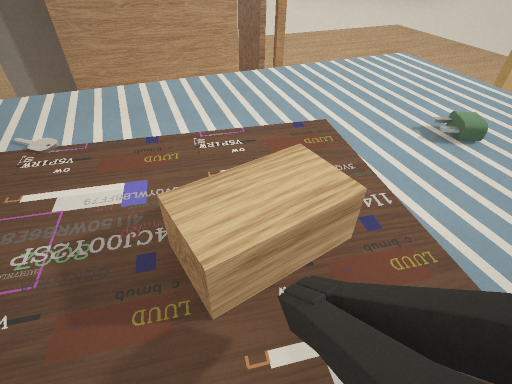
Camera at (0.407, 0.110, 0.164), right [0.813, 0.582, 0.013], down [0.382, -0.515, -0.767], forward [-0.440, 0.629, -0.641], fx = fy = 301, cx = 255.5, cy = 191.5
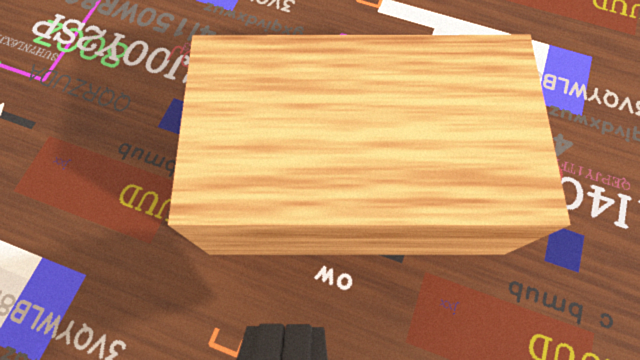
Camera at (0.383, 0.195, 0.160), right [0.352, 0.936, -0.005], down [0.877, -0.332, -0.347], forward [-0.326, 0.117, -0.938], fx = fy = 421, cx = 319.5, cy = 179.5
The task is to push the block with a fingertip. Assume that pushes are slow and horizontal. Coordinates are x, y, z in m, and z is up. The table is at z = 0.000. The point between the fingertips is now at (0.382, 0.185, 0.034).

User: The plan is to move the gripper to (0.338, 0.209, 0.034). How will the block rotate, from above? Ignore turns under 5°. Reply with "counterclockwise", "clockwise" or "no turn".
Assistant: clockwise
